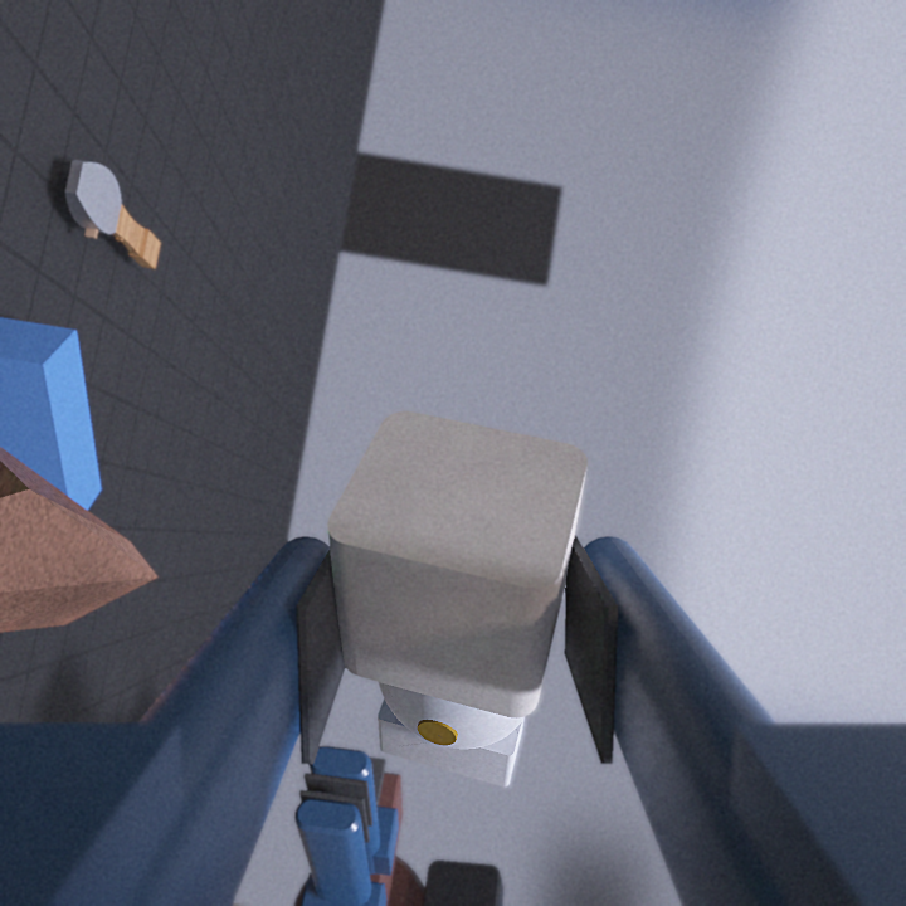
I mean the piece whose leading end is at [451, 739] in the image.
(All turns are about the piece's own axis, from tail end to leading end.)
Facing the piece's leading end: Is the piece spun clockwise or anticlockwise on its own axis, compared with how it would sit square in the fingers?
anticlockwise
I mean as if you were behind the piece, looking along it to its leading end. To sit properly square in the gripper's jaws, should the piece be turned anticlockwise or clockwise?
anticlockwise
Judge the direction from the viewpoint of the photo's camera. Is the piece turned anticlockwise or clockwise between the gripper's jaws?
clockwise
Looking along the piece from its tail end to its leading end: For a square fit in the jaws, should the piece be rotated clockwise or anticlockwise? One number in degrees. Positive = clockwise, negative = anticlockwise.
-16
